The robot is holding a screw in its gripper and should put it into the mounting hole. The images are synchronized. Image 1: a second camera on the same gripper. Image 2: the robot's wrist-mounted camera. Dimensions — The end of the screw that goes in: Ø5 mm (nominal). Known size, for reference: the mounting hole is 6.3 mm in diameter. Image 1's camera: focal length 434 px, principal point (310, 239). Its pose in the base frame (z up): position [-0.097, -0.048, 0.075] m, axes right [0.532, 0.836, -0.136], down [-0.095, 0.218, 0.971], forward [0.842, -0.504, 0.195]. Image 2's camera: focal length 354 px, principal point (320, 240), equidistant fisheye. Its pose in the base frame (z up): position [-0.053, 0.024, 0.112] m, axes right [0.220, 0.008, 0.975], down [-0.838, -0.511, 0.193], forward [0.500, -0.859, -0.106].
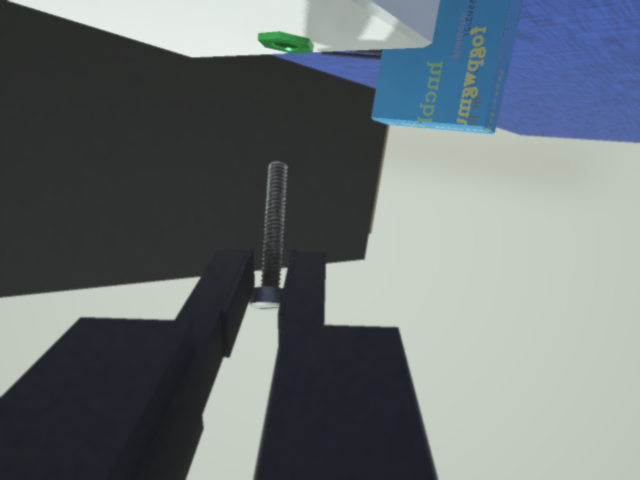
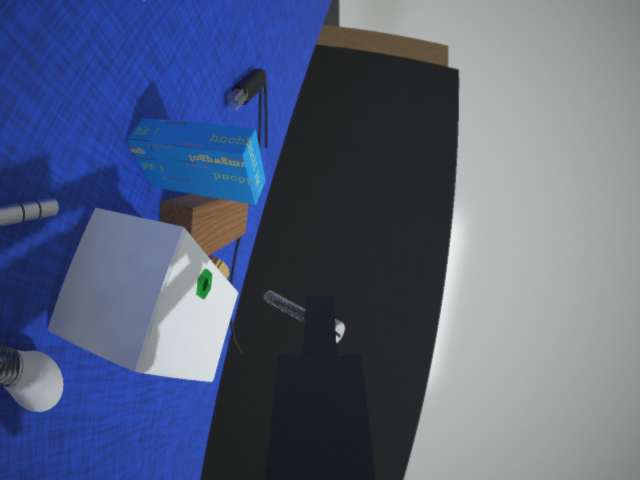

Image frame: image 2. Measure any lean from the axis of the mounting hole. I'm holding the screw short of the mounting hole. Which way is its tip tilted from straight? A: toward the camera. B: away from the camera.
B

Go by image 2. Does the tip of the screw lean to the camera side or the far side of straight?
It leans to the far side, by 26.4°.

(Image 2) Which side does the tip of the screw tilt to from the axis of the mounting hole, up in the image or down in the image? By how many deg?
13.6° up

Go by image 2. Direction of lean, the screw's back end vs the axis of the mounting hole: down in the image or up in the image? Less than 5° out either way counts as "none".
down

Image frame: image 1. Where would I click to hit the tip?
(278, 165)

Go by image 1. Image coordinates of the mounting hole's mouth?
(285, 46)

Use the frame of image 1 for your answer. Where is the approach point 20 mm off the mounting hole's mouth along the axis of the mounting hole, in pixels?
(276, 129)

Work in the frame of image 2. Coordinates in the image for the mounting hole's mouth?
(206, 284)

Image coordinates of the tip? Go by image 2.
(268, 295)

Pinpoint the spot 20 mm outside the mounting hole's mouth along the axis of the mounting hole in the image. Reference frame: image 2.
(247, 295)

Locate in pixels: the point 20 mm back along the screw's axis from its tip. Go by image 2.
(302, 315)

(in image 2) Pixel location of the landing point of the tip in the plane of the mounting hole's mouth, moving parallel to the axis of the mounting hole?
(206, 280)

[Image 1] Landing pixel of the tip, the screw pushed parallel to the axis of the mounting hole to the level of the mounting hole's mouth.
(292, 48)

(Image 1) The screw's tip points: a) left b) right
a
